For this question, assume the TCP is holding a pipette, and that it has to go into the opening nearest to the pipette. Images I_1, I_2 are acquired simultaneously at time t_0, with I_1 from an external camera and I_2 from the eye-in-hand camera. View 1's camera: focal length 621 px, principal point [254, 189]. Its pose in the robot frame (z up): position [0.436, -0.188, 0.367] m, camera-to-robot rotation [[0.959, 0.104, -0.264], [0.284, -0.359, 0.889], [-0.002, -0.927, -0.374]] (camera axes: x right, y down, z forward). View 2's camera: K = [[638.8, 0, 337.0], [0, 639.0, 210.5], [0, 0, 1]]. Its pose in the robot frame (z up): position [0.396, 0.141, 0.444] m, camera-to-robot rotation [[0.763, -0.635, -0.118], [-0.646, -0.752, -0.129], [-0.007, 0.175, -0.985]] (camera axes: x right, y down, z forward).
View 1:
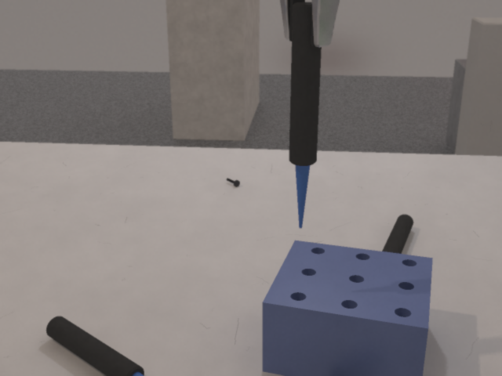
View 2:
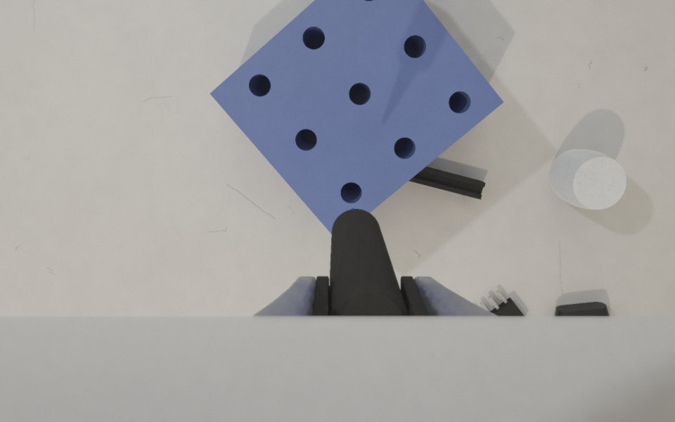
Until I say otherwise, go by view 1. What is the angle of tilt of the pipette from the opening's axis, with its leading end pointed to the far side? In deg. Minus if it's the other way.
0

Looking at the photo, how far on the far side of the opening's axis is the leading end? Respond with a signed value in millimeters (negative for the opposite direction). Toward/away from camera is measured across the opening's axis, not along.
0.2

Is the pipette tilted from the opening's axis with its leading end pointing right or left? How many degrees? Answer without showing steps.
0°
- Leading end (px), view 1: [300, 227]
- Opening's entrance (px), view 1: [298, 296]
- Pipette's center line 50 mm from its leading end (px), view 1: [303, 139]
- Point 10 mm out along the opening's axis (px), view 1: [298, 281]
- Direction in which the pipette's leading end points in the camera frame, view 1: [0.00, 0.93, 0.38]
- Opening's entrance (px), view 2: [351, 192]
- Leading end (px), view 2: [352, 210]
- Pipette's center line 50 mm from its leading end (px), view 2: [357, 241]
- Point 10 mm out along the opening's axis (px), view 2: [351, 196]
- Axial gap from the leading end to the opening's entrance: 42.8 mm
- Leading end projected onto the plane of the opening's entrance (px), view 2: [351, 192]
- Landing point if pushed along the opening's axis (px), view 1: [298, 296]
